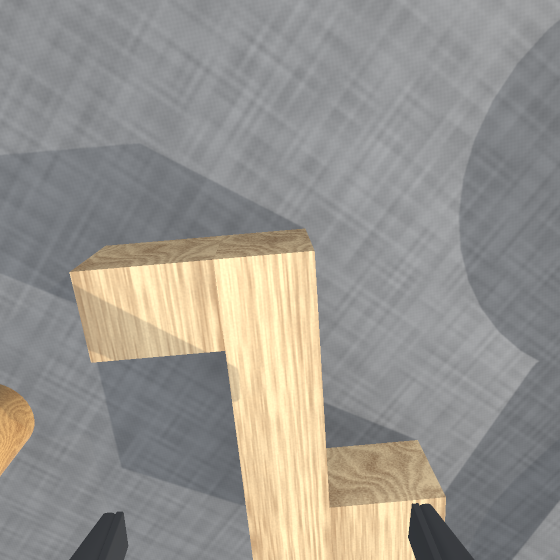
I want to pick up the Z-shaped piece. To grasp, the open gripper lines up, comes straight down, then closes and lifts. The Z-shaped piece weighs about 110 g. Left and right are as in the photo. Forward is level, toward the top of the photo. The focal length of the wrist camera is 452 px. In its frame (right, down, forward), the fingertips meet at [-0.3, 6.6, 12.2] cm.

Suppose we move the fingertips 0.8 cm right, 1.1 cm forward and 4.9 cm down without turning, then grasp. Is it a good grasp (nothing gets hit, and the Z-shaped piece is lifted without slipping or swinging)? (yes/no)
yes

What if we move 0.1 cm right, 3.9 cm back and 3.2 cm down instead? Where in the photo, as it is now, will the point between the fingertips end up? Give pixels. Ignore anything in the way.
[270, 535]

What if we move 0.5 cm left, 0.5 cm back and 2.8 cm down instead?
[252, 466]

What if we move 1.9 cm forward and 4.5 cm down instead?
[267, 376]
